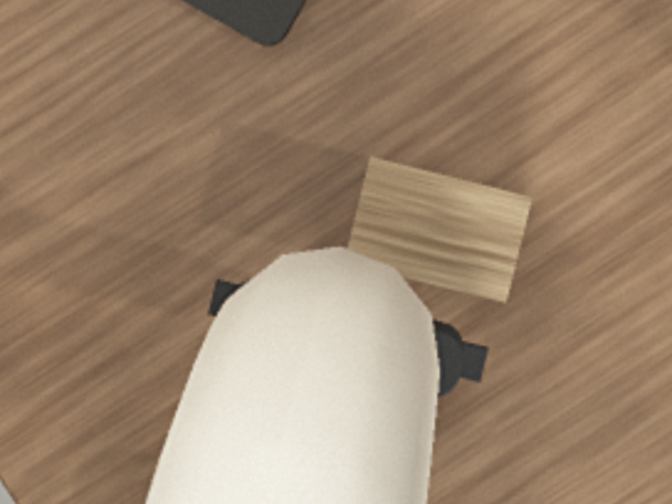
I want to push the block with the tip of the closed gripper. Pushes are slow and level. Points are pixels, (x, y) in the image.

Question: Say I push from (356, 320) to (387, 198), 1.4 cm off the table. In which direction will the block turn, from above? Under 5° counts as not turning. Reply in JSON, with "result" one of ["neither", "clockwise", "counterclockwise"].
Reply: {"result": "clockwise"}
